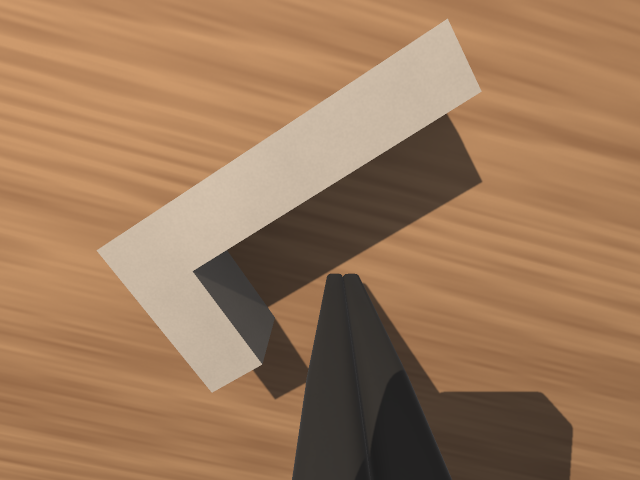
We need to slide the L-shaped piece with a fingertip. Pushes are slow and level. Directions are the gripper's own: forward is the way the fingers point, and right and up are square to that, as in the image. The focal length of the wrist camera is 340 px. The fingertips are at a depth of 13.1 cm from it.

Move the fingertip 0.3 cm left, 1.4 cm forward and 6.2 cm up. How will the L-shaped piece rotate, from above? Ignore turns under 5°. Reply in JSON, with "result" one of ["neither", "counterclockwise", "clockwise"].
{"result": "counterclockwise"}
